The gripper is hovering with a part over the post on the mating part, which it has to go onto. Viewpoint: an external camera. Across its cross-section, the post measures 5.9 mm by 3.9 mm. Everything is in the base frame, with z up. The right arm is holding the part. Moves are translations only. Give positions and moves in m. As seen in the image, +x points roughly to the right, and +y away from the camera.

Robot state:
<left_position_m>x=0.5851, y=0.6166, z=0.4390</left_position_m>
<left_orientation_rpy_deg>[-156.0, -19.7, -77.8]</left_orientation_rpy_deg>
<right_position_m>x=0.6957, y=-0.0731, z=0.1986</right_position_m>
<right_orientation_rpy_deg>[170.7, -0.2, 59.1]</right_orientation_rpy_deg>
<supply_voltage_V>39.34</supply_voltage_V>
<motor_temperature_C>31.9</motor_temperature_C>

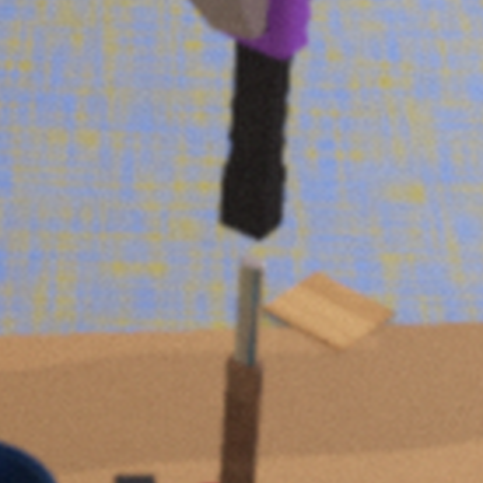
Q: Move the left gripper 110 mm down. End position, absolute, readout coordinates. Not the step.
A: x=0.5851, y=0.6166, z=0.3290
